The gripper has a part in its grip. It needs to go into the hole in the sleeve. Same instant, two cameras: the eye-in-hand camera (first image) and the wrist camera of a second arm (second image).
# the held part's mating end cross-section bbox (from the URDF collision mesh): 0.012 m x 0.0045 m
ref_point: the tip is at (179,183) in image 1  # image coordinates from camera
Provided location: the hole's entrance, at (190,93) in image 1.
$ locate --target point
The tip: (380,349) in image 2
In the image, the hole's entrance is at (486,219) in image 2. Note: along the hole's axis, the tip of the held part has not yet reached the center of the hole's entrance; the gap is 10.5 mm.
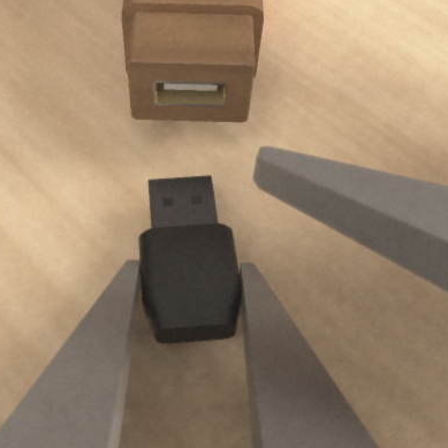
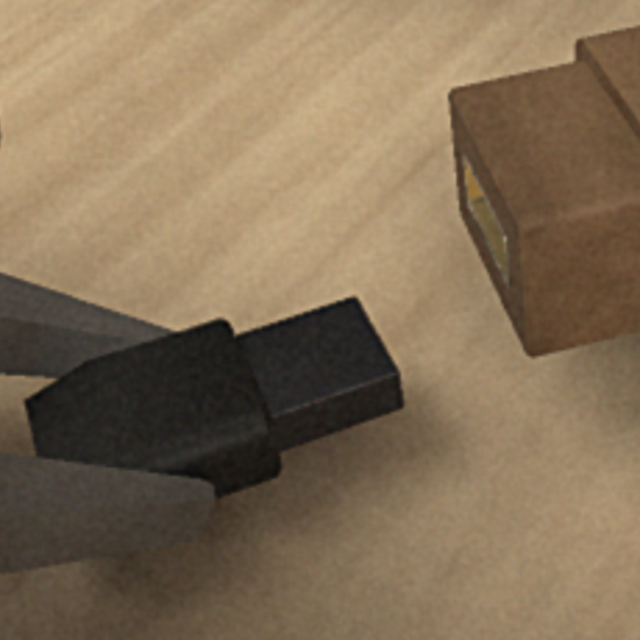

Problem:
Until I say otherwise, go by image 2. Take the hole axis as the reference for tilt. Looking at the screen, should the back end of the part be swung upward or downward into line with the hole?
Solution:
upward
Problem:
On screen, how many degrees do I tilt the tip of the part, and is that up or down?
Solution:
5°, down
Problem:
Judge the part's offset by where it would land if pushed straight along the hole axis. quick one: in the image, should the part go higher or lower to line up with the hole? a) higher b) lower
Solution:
a
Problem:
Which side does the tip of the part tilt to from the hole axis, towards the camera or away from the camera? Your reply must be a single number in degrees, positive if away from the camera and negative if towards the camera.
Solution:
5
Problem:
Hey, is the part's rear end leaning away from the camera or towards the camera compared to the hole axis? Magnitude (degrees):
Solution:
Towards, 5°
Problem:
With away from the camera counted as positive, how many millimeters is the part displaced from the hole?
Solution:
9.4 mm
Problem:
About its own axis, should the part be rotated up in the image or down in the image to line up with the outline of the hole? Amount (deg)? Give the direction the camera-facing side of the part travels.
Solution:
Down, 1°
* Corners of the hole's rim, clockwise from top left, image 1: (155,82), (225,84), (223,104), (156,103)
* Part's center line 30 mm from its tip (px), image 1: (195,328)
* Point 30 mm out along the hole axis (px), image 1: (185,231)
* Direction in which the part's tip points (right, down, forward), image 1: [-0.08, -0.84, 0.54]
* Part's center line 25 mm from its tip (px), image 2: (109,442)
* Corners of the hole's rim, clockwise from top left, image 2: (464,157), (505,237), (508,284), (468,202)
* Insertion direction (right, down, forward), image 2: [0.96, -0.20, 0.21]
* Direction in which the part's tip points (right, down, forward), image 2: [0.92, -0.26, 0.30]
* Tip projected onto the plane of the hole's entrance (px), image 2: (491,322)
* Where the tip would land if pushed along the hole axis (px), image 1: (181,142)
